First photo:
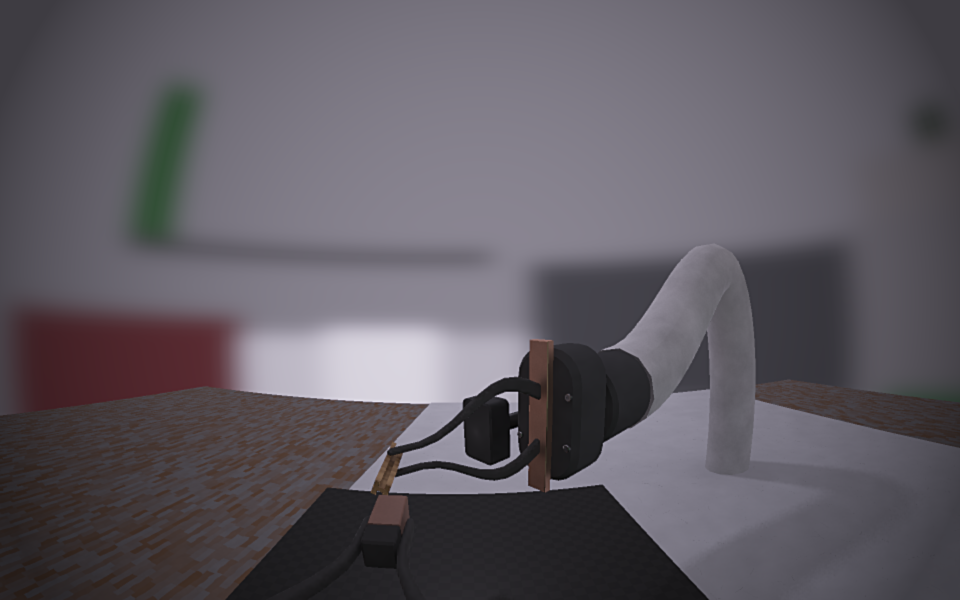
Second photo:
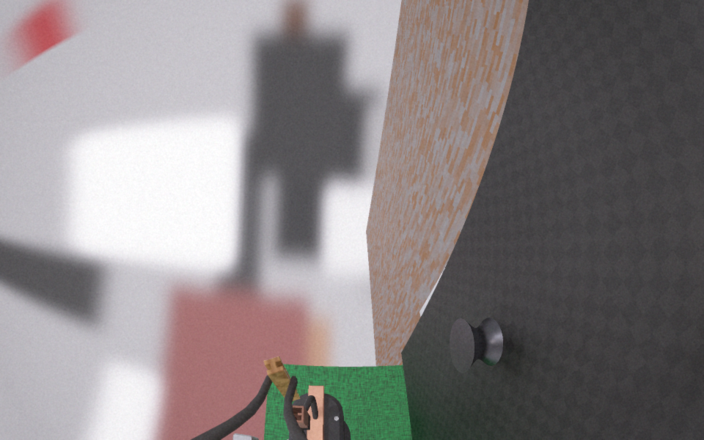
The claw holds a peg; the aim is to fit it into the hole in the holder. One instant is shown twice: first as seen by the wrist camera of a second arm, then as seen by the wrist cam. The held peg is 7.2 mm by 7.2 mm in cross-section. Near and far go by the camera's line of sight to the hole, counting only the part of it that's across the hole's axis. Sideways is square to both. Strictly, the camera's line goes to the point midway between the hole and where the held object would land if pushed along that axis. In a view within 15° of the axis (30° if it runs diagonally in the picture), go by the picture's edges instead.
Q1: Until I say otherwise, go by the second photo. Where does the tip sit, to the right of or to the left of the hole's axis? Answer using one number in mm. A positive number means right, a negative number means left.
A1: +5.4
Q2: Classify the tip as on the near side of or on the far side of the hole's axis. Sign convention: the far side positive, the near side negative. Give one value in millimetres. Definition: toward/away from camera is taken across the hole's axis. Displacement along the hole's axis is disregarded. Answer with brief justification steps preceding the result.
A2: The second photo: tip at (292, 395), hole at (294, 413)
The first photo: tip at (380, 489), hole at (394, 507)
Let g be the gap along the axis, d the offset away from the second photo's camera, and s the offset to the right in the second photo
s ≈ 5.4 mm
In the second photo it looks 9.4 mm out along the axis: 0.27 g + 0.96 d - 0.05 s = 9.4
In the first photo it looks 5.3 mm out along the axis: 0.54 g + 0.28 d - 0.8 s = 5.3
Solving: g = 14.7 mm, d = 5.9 mm
=> +5.9
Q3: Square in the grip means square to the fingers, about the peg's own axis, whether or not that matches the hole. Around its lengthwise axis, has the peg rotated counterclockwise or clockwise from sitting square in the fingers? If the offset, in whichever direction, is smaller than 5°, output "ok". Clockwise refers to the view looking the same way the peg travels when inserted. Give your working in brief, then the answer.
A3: Across its tip, its midline runs from (286, 397) to (298, 393)
Square in the fingers, that would run from (285, 394) to (298, 395)
So it's rolled about 23° counterclockwise
=> Counterclockwise
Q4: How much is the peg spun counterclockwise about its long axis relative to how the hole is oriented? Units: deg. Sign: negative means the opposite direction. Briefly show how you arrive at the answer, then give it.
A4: Across its tip, its midline runs from (286, 397) to (298, 393)
Matched to the hole, that would run from (285, 394) to (298, 395)
So it's rolled about 23° counterclockwise
=> +23
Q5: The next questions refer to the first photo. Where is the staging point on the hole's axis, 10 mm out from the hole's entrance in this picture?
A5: (397, 494)
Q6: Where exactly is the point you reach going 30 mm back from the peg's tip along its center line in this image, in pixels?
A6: (392, 461)
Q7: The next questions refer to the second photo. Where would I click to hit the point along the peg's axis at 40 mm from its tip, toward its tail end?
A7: (276, 370)
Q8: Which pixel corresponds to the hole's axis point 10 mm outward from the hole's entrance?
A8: (291, 410)
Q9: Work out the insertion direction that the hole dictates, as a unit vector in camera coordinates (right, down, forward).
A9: [-0.01, 0.79, 0.62]
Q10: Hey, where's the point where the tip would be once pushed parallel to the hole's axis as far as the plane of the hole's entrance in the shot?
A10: (296, 401)
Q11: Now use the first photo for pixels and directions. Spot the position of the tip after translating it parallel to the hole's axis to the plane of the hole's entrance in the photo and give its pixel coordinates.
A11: (373, 507)
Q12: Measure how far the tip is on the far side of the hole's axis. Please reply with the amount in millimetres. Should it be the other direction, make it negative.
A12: +3.5
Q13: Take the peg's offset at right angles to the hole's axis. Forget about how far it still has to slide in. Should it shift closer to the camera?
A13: Yes
